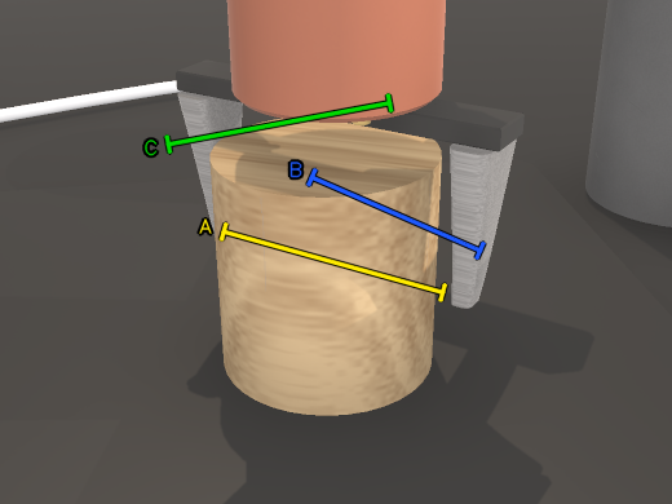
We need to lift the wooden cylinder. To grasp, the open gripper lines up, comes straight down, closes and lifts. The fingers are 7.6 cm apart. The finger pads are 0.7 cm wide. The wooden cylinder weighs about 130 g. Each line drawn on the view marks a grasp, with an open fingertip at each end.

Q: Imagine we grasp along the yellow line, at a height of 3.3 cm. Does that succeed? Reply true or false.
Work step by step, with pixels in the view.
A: Open fingertips: (223, 231) and (442, 292)
Way in: clear.
The fingers overlap it by 3.4 cm from their tips.
Width at the pads: 6.4 cm
Once gripped, the pads press on it head-on.
Weight: about 130 g
Center of mass: (326, 258), 0.2 cm horizontally from the middle of where it's gripped
The pads can hold that.
Answer: true
